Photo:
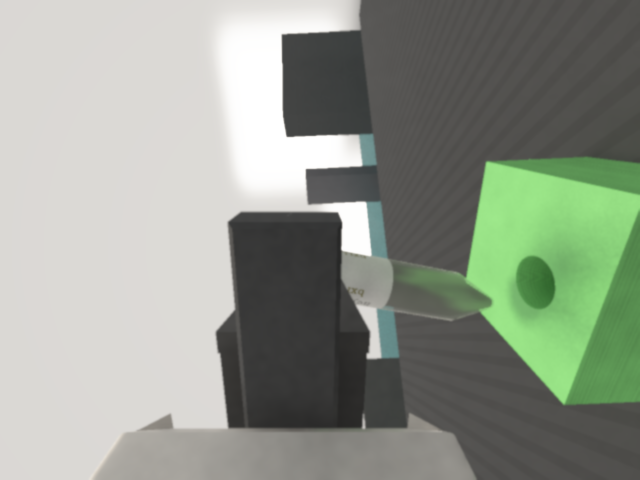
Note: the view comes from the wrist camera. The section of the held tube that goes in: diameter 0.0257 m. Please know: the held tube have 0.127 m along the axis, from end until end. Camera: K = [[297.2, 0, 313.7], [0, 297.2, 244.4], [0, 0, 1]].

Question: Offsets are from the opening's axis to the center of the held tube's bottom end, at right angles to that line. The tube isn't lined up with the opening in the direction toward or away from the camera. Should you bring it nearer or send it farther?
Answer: Nearer
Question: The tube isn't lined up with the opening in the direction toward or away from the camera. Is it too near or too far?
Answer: Too far
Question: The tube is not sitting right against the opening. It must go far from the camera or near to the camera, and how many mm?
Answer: Near to the camera, by 15.8 mm.
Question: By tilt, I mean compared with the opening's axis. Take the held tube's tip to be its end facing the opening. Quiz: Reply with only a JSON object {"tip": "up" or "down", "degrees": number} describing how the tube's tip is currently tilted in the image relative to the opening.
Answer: {"tip": "down", "degrees": 11}
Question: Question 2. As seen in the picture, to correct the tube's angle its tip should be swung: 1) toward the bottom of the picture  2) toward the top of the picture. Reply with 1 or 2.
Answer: 2
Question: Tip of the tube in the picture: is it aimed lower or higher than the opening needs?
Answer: lower
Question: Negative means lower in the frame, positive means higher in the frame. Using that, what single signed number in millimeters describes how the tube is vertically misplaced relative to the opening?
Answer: -9.5 mm
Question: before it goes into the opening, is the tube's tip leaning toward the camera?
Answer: no
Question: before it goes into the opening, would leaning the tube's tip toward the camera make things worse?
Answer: no
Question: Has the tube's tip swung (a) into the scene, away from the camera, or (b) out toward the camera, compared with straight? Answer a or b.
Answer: a
